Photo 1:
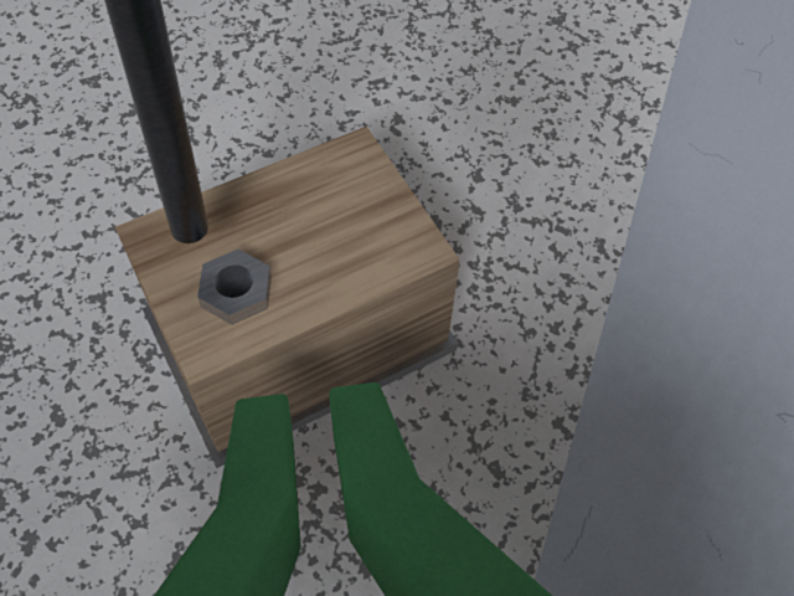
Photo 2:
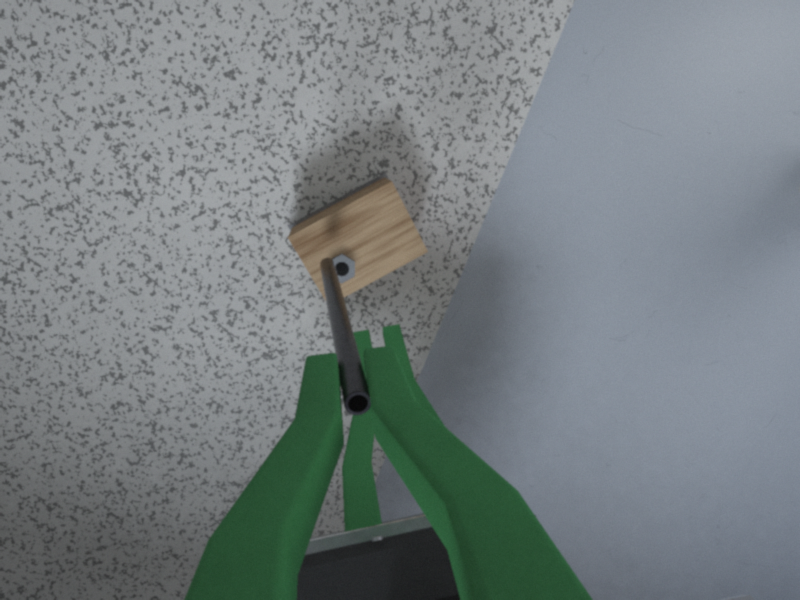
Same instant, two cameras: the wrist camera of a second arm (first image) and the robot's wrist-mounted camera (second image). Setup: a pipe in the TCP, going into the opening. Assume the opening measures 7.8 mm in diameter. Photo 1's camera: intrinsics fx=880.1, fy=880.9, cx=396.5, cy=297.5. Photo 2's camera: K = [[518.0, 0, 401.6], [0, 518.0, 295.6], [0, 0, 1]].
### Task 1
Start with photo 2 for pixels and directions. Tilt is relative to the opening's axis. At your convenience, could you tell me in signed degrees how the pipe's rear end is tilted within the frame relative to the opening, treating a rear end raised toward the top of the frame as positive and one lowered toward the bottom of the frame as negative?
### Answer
-4°

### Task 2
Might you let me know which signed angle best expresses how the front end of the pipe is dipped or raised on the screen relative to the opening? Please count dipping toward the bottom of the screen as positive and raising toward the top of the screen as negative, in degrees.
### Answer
-4°

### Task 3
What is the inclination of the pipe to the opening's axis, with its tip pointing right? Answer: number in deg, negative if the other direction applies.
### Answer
-3

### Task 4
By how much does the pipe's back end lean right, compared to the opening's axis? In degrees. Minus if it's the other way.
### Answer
+3

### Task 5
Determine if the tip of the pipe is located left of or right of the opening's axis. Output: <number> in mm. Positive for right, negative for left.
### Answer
-7.3

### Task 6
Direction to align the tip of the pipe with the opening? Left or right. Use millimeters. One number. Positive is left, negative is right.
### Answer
-7.3

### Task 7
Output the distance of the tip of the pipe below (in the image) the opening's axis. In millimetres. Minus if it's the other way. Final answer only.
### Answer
-5.1
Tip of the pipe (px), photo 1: (189, 227)
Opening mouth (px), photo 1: (233, 281)
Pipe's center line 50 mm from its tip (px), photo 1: (143, 41)
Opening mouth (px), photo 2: (341, 269)
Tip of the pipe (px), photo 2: (327, 264)
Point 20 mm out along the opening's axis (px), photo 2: (342, 278)
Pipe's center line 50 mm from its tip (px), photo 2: (334, 298)
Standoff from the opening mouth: 11.6 mm
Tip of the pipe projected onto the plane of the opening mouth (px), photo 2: (327, 259)
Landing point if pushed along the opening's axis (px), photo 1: (199, 260)
